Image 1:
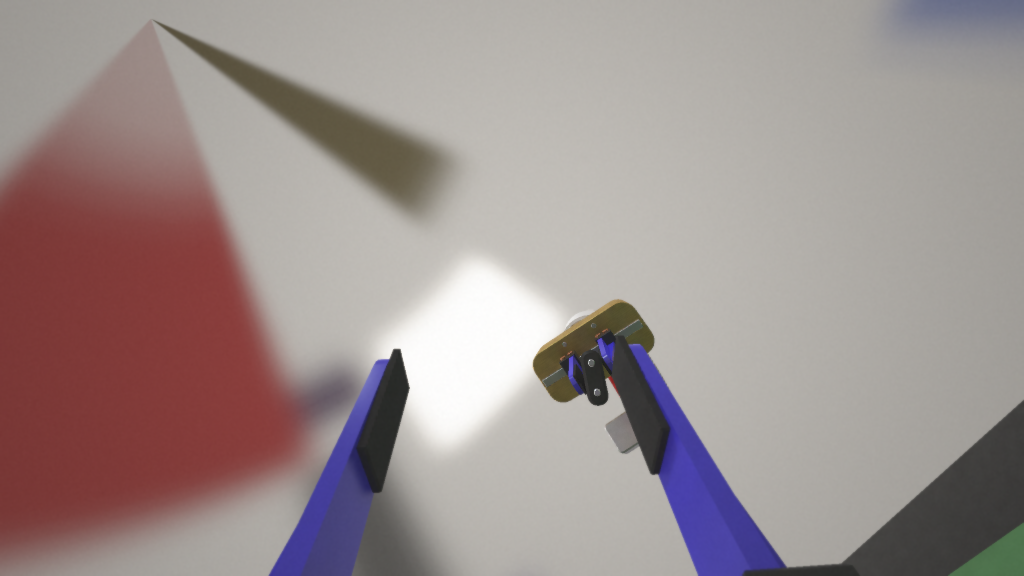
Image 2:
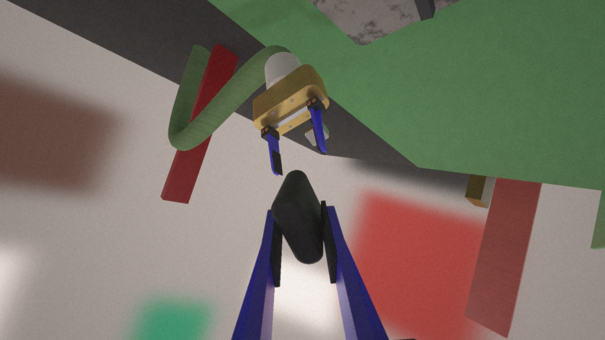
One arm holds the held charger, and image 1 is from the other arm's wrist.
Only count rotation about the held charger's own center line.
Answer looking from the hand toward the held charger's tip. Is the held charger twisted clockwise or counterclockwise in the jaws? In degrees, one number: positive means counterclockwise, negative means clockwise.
+22

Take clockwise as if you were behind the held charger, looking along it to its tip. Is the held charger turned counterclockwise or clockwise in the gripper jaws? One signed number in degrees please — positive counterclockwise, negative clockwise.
+22

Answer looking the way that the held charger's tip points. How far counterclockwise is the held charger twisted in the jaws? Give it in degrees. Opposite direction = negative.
+22

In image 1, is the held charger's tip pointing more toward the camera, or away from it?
toward
